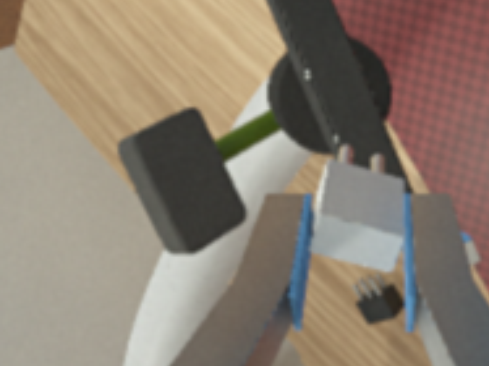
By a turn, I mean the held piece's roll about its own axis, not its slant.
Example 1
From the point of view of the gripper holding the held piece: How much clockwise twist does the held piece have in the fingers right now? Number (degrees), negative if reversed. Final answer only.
17.6

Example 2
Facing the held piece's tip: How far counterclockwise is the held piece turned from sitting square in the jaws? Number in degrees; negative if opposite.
17.6

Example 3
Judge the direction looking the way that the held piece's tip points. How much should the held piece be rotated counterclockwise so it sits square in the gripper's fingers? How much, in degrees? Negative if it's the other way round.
17.6

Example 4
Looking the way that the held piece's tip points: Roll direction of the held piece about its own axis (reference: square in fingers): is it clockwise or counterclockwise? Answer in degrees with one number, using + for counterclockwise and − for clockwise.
-17.6
